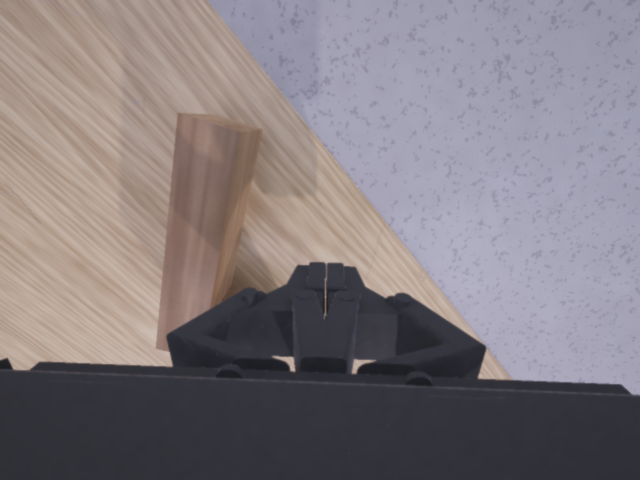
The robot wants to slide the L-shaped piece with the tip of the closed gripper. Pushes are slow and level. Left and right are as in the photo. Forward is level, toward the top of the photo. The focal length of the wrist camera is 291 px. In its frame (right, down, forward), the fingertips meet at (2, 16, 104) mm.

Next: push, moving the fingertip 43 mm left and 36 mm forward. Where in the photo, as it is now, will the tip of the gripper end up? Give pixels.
(188, 185)

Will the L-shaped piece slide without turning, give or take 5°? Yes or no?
No

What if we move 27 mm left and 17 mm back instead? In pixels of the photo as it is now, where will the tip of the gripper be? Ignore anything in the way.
(253, 321)
